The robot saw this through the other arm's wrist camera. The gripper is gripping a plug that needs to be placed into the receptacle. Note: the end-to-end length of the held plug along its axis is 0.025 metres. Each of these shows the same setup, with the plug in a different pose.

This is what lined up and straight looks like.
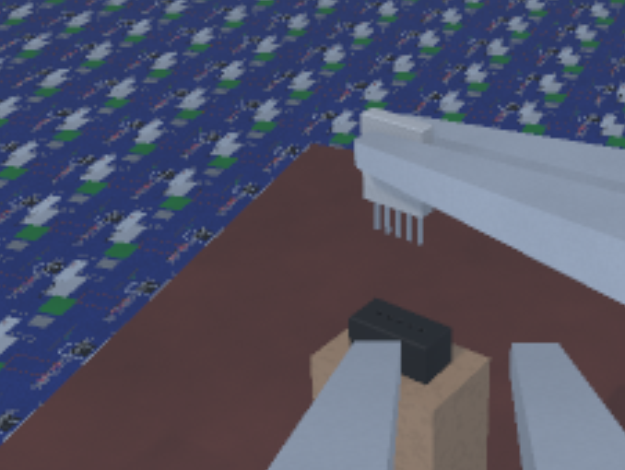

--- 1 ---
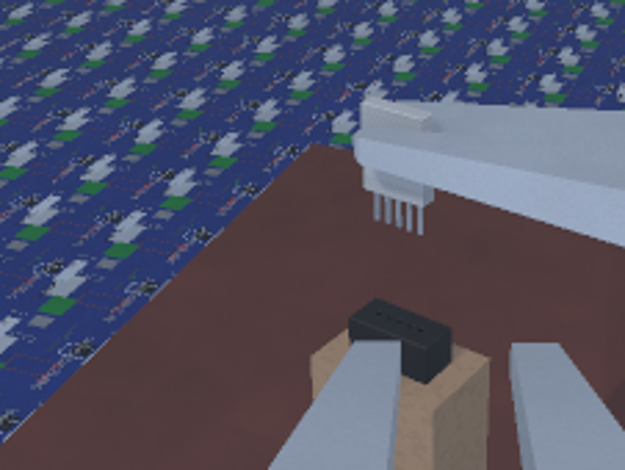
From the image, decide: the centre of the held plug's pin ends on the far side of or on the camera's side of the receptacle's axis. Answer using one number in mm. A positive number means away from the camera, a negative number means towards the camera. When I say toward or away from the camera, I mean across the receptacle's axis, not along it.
0
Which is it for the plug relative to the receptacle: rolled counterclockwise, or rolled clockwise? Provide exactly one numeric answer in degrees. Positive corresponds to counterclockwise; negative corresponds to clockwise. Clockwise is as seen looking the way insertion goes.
0.0
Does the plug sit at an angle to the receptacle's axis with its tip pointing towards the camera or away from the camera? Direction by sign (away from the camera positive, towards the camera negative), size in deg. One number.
-0.3
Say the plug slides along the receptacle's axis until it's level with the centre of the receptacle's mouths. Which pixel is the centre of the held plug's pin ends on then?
(400, 321)

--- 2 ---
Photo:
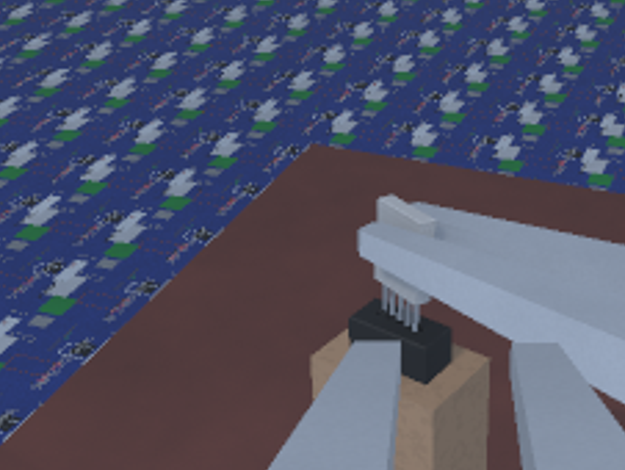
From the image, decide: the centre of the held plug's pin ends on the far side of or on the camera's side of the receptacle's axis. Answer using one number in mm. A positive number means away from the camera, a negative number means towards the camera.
0
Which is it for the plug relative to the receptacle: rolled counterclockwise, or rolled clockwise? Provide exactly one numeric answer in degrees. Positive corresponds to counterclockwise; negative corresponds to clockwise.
-17.1
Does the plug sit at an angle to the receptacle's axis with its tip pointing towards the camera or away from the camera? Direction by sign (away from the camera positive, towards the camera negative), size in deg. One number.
-4.8
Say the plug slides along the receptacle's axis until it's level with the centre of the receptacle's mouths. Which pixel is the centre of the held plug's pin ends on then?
(399, 321)

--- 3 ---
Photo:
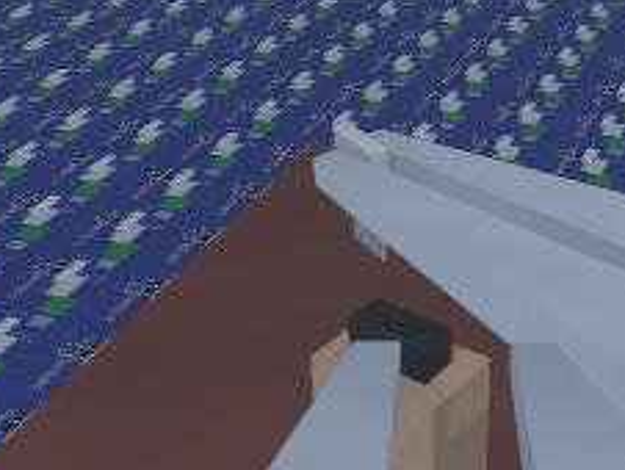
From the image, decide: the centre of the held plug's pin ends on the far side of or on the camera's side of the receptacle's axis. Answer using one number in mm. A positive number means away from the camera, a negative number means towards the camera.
4
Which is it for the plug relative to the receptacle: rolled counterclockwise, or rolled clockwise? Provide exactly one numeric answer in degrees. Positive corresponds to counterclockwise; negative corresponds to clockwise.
-21.7
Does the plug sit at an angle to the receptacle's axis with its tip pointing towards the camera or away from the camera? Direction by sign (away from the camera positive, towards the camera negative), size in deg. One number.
1.6
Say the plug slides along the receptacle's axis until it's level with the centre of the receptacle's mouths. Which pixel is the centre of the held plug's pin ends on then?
(372, 311)

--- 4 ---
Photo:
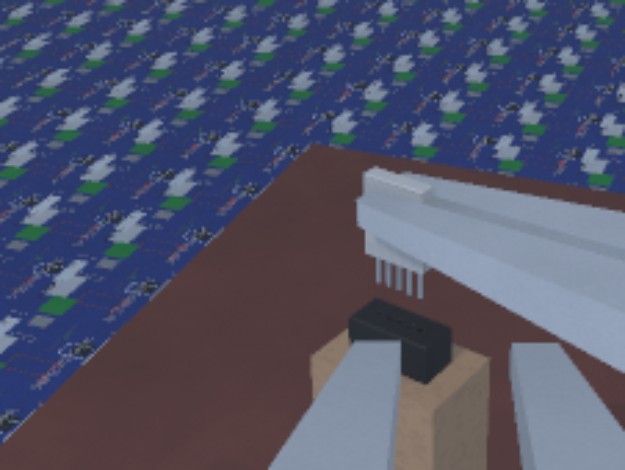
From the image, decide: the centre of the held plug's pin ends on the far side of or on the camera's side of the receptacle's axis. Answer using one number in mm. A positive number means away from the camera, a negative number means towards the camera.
0
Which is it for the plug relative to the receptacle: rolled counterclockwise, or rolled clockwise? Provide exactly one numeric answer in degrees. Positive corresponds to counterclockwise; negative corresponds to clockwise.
0.0
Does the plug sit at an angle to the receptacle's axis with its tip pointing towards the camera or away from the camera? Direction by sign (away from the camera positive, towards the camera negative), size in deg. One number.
0.0
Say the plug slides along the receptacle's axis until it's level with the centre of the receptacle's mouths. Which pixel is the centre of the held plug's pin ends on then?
(399, 321)
